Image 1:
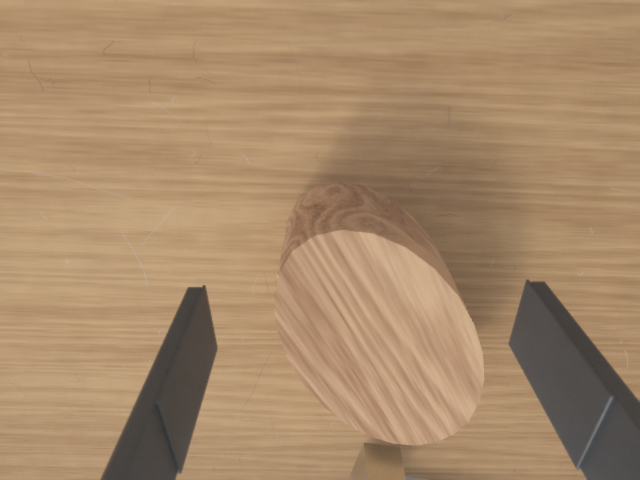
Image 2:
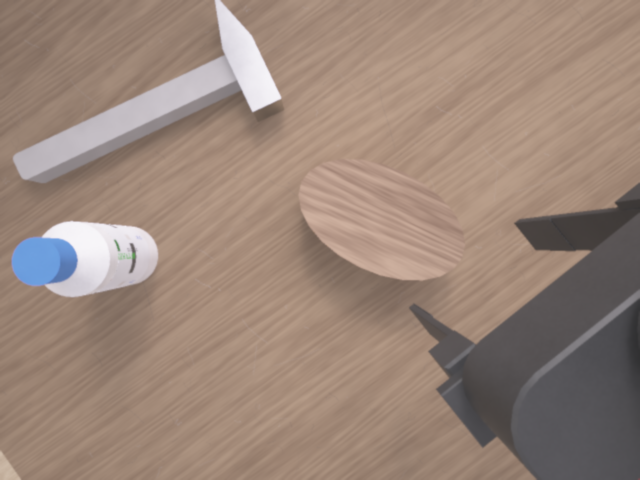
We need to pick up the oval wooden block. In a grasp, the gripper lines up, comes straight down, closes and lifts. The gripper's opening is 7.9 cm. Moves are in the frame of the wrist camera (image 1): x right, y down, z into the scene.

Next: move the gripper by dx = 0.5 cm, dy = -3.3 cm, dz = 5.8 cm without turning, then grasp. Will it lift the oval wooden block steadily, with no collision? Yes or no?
No
